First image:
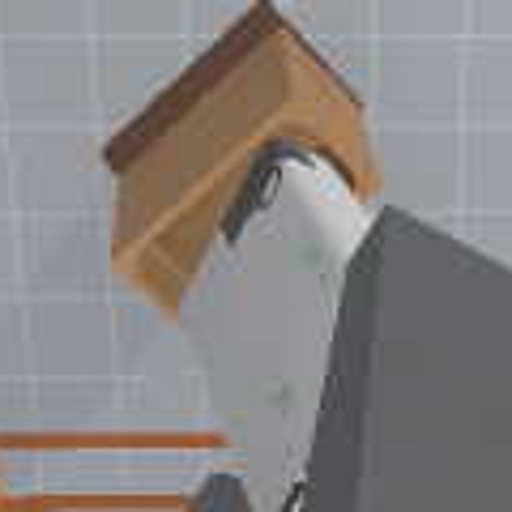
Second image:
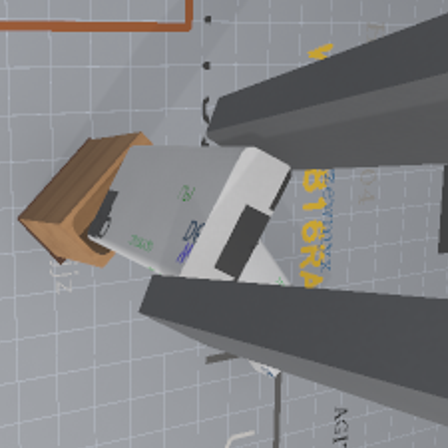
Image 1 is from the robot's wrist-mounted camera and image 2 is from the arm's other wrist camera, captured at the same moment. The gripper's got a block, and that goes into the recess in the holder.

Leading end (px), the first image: [255, 240]
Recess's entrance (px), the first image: [245, 225]
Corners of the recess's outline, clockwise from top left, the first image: [124, 265], [293, 111], [367, 185], [201, 331]
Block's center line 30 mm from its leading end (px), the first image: [311, 344]
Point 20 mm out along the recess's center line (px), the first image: [250, 299]
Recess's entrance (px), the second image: [122, 199]
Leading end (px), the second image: [125, 198]
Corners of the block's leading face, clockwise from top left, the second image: [131, 142], [165, 160], [119, 253], [84, 236]
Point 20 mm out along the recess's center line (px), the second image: [166, 201]
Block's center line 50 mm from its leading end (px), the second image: [227, 223]
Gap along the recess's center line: 3.5 mm
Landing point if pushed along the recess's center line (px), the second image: [118, 198]
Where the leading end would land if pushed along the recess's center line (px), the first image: [254, 228]
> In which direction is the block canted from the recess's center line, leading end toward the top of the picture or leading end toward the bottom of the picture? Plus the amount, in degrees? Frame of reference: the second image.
Up, 4°
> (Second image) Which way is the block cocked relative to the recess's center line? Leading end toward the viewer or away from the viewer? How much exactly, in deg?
Away, 9°
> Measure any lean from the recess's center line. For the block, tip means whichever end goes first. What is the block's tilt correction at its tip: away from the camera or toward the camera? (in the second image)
The tip needs 9° toward the camera.
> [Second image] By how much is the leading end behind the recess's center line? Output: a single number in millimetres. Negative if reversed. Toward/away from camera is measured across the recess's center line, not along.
-1.1
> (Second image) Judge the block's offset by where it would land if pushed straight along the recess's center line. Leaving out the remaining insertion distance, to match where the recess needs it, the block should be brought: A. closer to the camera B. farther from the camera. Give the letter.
B
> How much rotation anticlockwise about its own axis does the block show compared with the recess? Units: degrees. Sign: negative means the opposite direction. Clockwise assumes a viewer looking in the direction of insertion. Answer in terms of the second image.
18
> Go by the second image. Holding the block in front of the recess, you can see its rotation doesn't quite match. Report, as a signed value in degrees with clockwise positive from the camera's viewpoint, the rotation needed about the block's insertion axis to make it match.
+18 degrees
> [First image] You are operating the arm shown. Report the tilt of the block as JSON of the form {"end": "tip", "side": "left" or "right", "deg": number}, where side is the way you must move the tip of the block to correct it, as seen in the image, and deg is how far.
{"end": "tip", "side": "right", "deg": 9}
